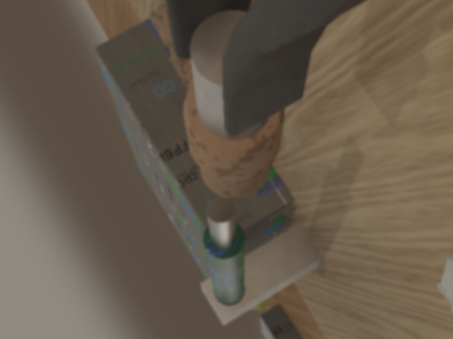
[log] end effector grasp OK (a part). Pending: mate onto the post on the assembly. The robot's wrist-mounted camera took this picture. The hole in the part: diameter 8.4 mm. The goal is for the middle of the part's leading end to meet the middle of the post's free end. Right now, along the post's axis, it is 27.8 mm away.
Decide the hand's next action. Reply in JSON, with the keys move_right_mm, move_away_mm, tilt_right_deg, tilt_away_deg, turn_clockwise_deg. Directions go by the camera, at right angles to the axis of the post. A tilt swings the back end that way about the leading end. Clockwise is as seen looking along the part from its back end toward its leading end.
{"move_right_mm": -4.4, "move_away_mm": -2.4, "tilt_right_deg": -1, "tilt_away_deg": -1, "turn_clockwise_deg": 0}
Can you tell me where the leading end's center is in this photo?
(234, 166)
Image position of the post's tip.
(220, 209)
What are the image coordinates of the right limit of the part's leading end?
(269, 163)
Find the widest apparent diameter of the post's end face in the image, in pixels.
29
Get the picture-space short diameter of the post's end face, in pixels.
28
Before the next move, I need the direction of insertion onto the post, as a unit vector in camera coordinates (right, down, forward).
[0.01, 0.31, 0.95]
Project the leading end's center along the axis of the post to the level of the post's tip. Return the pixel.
(236, 199)
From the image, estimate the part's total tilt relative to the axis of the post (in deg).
1
